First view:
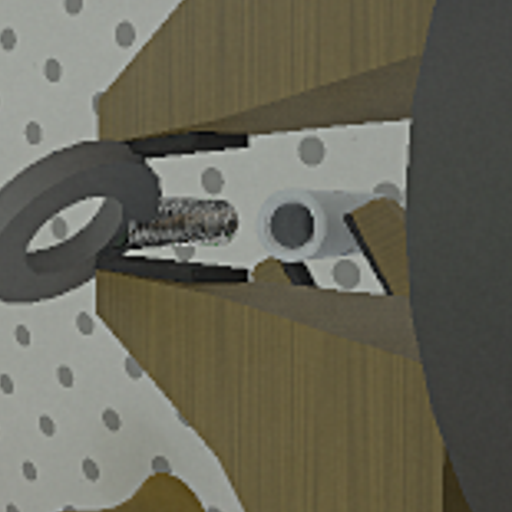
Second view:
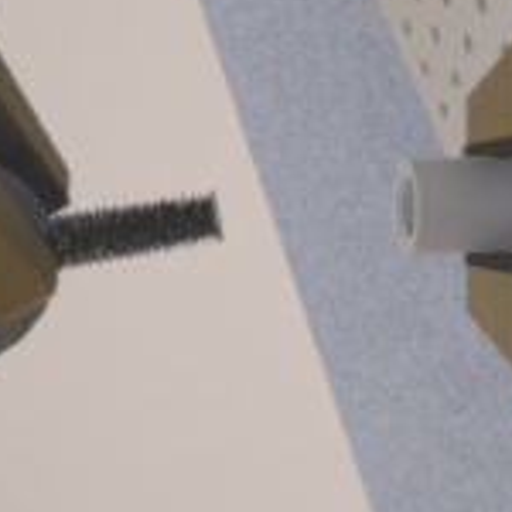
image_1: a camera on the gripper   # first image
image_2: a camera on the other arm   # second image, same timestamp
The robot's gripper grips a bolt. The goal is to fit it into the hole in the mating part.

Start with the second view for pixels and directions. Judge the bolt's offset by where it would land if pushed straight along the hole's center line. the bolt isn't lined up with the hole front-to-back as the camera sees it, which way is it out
back, away from the camera

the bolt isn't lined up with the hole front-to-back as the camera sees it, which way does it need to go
forward, toward the camera

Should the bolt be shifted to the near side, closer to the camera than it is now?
Yes

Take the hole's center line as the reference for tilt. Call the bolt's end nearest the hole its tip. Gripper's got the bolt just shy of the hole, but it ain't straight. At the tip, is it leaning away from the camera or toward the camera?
Toward

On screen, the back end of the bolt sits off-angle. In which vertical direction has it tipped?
Down

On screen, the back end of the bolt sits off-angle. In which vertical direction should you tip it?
Up

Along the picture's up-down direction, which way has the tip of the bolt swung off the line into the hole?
Upward
